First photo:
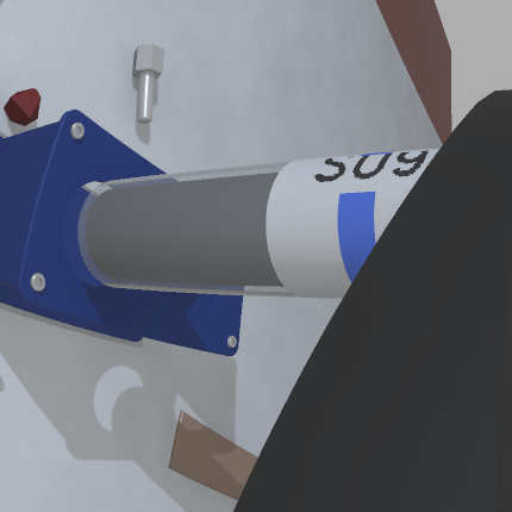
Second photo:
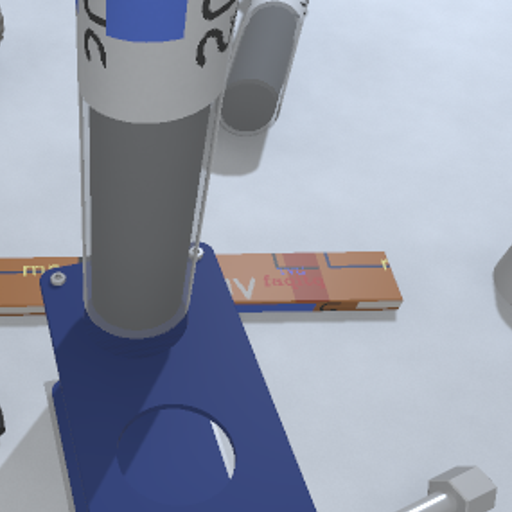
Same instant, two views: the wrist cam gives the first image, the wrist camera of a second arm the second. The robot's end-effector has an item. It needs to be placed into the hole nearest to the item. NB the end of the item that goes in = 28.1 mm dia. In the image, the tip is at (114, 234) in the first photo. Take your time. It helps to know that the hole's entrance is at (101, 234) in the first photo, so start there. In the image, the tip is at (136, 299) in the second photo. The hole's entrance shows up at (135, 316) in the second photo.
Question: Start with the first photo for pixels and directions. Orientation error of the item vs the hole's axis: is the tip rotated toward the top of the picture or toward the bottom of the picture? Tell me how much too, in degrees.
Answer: 0°
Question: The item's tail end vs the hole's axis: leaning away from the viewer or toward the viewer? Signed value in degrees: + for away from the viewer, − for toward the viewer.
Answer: 0
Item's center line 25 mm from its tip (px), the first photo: (172, 232)
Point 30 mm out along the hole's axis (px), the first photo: (166, 233)
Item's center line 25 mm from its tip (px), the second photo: (140, 231)
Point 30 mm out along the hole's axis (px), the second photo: (139, 237)
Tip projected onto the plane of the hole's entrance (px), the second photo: (135, 316)
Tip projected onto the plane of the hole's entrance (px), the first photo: (101, 234)
